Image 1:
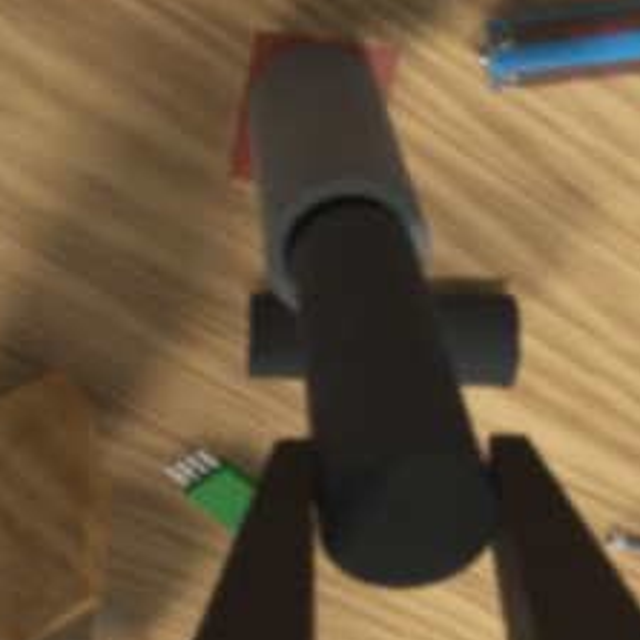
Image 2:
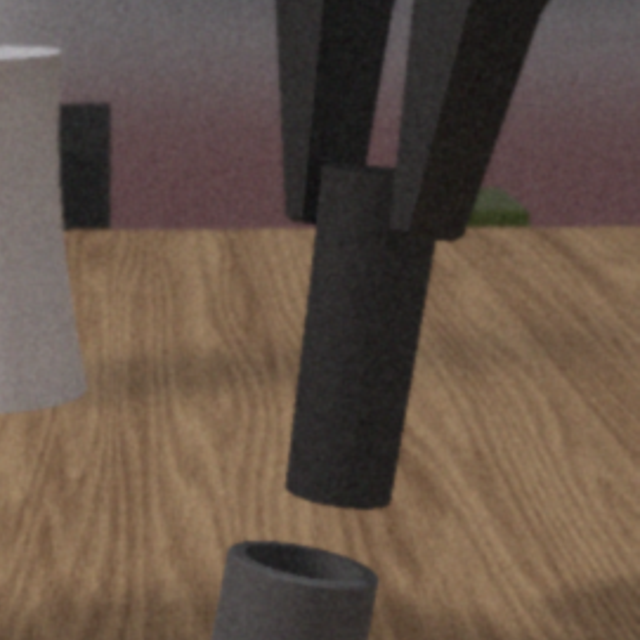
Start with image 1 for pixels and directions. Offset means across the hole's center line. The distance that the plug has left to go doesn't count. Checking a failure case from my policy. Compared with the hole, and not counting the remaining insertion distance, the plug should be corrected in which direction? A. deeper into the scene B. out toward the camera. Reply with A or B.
A
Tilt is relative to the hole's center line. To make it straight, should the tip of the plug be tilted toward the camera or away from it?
The tip should be tilted 3° away from the camera.
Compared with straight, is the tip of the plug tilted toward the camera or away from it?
The tip is tilted 3° toward the camera.
